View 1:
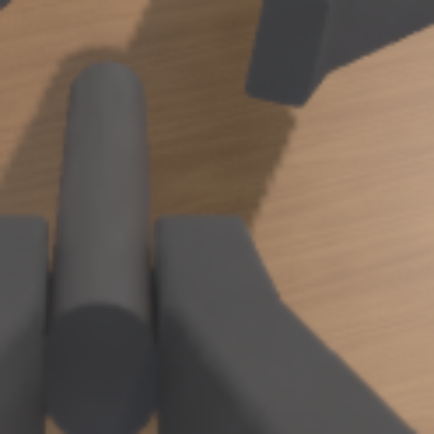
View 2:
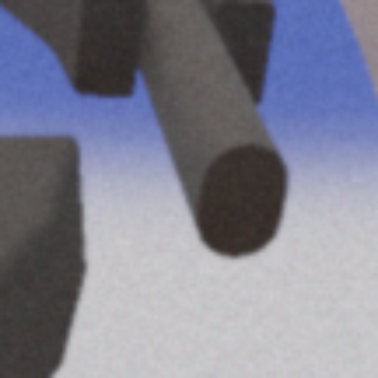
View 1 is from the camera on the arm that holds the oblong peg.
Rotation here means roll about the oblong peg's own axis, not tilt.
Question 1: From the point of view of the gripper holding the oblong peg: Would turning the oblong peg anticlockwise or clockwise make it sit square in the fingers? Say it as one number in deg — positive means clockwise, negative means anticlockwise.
1.7
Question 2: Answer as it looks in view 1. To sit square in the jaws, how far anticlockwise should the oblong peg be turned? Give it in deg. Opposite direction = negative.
-1.7
